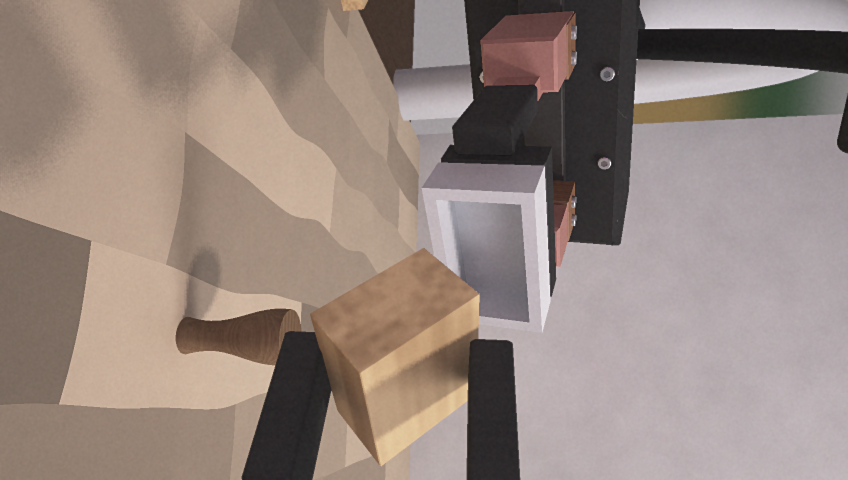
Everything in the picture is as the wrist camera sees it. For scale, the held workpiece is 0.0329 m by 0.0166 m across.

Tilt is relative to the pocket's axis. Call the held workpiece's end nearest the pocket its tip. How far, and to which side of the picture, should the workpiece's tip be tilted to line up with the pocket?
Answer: 30° to the left
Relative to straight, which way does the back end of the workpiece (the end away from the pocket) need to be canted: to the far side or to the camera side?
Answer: Camera side
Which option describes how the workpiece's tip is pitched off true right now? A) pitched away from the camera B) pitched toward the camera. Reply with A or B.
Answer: B
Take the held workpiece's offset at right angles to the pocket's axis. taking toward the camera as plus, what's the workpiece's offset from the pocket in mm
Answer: +4.3 mm
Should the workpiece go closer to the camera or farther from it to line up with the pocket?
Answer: Farther
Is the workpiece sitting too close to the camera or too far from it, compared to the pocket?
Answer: Too close
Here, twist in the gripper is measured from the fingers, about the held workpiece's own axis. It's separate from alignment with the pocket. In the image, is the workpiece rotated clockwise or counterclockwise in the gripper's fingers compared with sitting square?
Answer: counterclockwise
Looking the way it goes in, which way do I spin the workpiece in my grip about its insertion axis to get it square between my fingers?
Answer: Clockwise
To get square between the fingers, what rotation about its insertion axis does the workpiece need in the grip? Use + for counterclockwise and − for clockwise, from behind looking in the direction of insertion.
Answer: -3°
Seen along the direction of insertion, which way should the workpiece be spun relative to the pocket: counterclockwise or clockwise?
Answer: It should be spun counterclockwise.
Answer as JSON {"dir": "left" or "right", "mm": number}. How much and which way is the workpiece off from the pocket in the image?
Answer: {"dir": "left", "mm": 1.5}
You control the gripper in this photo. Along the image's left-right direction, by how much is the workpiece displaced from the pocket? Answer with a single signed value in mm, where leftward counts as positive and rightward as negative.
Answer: +1.5 mm
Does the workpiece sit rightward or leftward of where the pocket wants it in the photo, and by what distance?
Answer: Leftward, 1.5 mm
